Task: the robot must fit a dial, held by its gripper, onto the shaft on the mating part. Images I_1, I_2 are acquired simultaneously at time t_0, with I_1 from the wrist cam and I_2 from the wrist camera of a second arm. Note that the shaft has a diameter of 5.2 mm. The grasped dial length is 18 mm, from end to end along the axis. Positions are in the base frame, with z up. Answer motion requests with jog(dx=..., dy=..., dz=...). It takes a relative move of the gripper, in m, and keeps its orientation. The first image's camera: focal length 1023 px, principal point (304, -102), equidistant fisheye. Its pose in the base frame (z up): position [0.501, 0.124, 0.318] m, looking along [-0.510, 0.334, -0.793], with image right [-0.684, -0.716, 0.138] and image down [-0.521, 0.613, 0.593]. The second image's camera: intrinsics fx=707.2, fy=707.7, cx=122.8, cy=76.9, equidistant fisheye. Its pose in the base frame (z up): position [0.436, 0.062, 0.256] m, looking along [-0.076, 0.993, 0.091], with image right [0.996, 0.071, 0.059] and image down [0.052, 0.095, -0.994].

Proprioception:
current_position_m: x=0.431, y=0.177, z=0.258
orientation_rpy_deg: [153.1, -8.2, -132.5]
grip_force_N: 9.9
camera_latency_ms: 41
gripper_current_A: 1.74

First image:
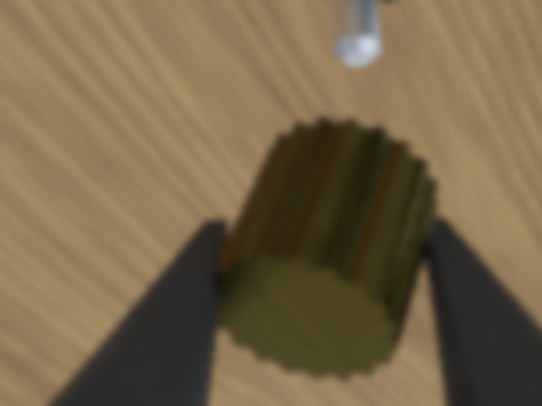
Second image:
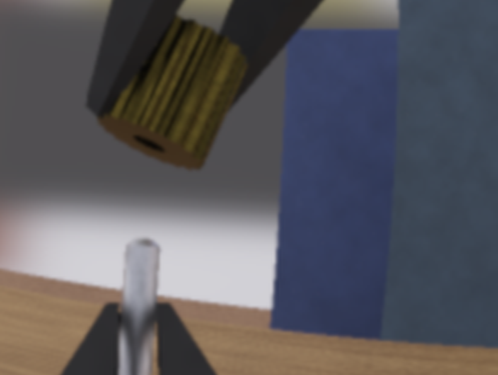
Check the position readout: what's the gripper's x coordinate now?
0.431 m
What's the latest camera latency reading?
41 ms
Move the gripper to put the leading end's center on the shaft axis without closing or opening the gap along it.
jog(dx=0.000, dy=-0.001, dz=0.000)
